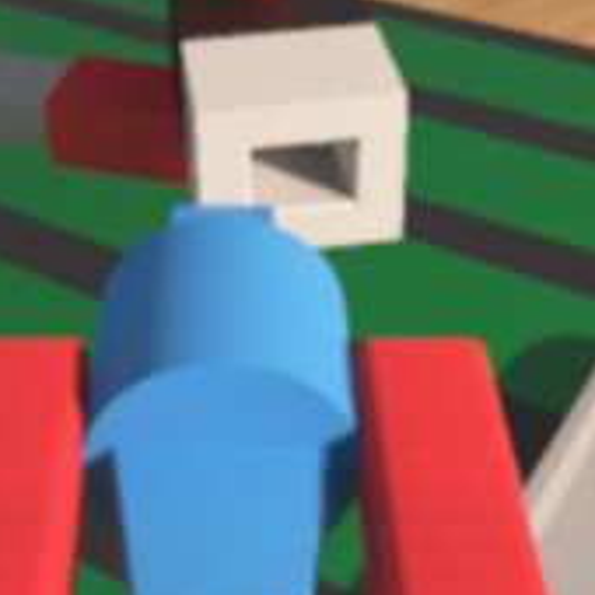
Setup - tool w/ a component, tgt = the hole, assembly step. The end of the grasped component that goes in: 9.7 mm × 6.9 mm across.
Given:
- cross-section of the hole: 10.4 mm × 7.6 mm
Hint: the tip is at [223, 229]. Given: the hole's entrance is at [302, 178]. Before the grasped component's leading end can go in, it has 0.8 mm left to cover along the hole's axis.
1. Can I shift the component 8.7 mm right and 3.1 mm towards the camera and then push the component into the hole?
Not yet. Swing the component's rear end 7° right and 3° away from the camera, pivoting on its tip. Then make that move, and guide it straight in.

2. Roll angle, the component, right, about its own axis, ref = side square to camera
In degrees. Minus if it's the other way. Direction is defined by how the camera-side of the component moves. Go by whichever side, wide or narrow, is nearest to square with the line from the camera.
0
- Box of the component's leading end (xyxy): [179, 204, 266, 254]
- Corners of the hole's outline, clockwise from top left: [249, 151], [355, 140], [353, 203], [250, 214]
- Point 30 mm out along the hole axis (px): [373, 413]
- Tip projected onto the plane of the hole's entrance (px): [222, 224]
